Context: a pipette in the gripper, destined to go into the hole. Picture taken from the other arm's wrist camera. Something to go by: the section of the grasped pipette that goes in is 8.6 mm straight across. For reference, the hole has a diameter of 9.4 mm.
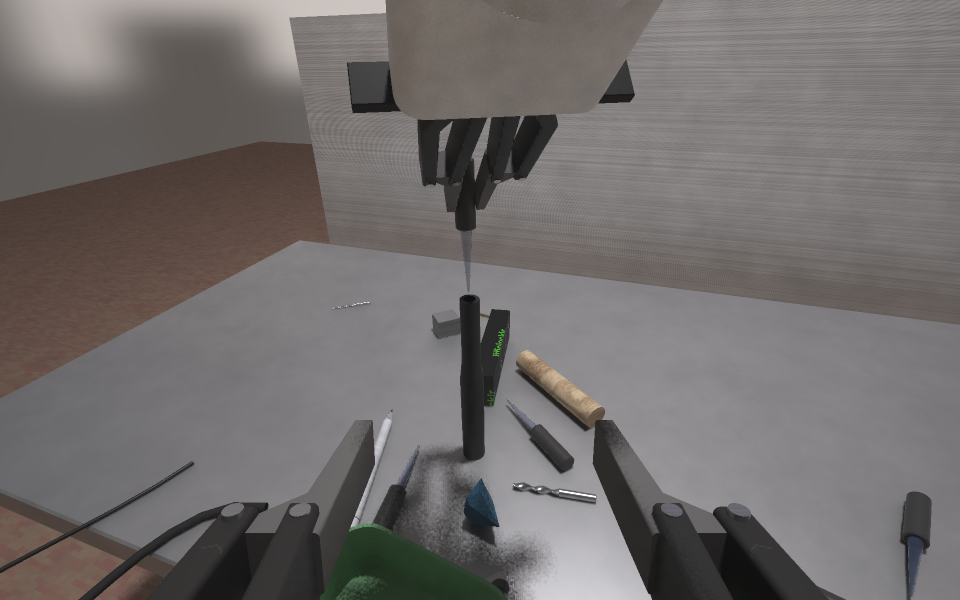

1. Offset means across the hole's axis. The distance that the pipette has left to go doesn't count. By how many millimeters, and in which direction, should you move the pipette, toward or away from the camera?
3 mm toward the camera
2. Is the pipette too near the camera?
No
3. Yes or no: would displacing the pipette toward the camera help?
Yes
